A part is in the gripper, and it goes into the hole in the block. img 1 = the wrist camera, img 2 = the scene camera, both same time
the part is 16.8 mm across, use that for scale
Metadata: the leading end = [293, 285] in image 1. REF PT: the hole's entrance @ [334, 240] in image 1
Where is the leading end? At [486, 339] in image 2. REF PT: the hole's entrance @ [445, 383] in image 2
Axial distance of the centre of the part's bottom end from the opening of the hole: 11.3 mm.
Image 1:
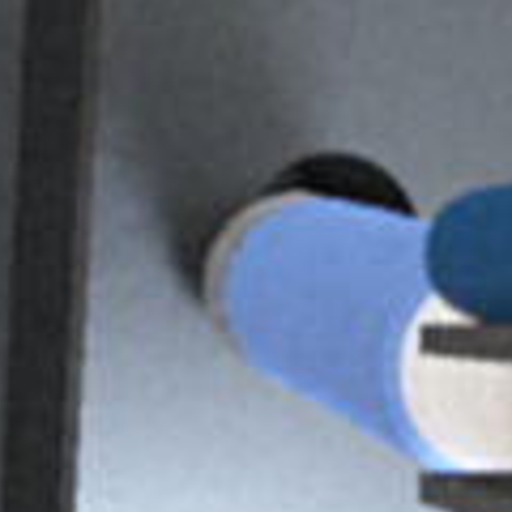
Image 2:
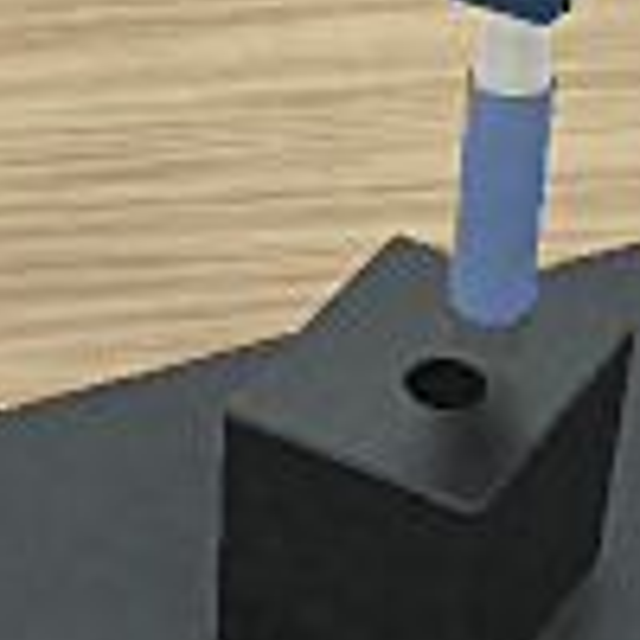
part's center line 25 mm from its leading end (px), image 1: [367, 314]
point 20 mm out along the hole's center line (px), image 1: [383, 244]
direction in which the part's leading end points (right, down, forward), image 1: [-0.39, -0.10, 0.92]
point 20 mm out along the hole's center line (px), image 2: [453, 305]
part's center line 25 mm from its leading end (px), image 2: [496, 233]
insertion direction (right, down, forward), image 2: [0.00, 0.72, 0.69]
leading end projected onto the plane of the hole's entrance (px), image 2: [481, 382]
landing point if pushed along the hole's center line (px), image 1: [270, 280]
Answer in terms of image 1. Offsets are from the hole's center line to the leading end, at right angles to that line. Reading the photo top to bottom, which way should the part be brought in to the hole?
Toward the top
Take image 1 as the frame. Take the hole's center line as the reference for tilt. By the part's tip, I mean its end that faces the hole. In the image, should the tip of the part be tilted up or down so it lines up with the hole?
down
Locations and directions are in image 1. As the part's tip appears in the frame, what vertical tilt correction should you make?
Tip tilted down
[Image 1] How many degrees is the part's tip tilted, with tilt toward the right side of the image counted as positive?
-2°
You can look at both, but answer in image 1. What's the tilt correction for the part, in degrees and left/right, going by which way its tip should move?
2° right
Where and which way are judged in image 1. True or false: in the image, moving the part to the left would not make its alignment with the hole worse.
False
